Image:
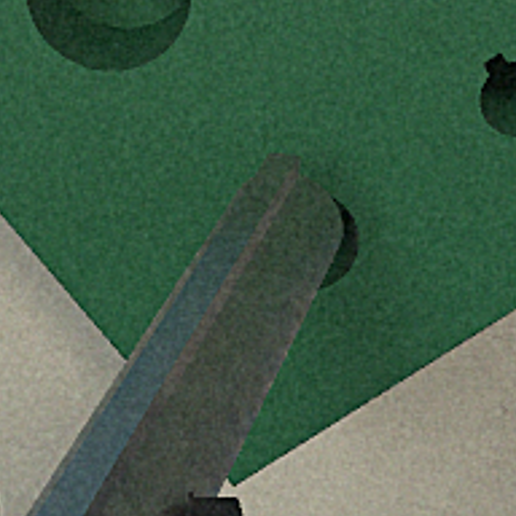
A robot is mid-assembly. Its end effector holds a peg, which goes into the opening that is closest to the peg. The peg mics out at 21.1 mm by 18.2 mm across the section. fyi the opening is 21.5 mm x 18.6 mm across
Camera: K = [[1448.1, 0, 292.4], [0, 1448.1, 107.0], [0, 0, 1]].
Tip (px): [286, 222]
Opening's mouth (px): [303, 241]
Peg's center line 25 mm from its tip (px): [238, 307]
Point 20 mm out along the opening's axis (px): [306, 295]
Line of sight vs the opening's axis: 24°
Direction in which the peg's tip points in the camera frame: [0.27, -0.41, 0.87]
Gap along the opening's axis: 12.1 mm
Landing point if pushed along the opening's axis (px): [285, 192]

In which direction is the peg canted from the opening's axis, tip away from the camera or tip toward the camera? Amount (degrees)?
6° toward

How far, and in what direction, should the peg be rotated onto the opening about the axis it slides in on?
35 degrees counterclockwise

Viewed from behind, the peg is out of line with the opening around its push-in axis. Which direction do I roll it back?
Counterclockwise

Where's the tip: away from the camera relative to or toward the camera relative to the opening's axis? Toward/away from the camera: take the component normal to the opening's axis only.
Toward

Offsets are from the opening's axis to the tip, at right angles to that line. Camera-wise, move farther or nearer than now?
Farther
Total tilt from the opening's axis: 17°
